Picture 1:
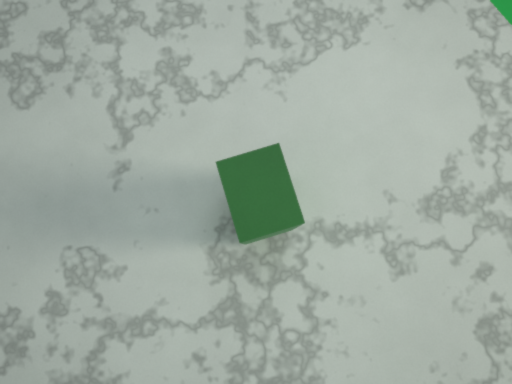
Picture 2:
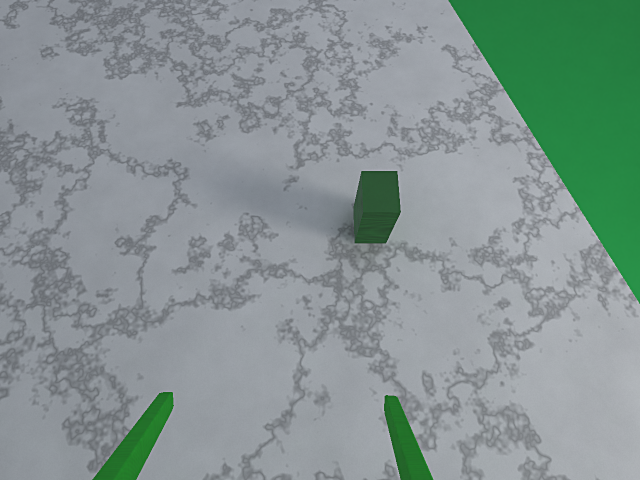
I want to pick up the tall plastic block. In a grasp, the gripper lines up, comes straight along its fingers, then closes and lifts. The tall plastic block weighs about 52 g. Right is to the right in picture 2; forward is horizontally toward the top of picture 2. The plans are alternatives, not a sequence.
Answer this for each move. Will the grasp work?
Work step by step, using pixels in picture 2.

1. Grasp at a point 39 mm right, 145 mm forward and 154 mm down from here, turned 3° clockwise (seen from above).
Open fingertips: [307, 205] and [388, 210]
Their height above the table: 30 mm
Way in: a finger hits the tall plastic block at [396, 214].
Answer: No

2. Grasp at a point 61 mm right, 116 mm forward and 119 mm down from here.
Open fingertips: [338, 222] and [431, 224]
Their height above the table: 64 mm
Way in: clear.
Between the pads: nothing. They close 12 mm short of it.
Answer: No

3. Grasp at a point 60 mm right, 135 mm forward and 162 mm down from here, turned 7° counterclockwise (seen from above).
Open fingertips: [333, 227] and [412, 220]
Their height above the table: 22 mm
Way in: clear.
The fingers overlap it by 22 mm from their tips.
Width at the pads: 27 mm
Once gripped, the pads press on it head-on.
Weight: about 52 g
Center of mass: [374, 209]
The pads can hold that.
Answer: Yes

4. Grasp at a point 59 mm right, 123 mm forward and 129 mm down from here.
Open fingertips: [333, 219] and [423, 221]
Their height above the table: 54 mm
Way in: clear.
Between the pads: nothing. They close 1 mm to the side of it.
Answer: No
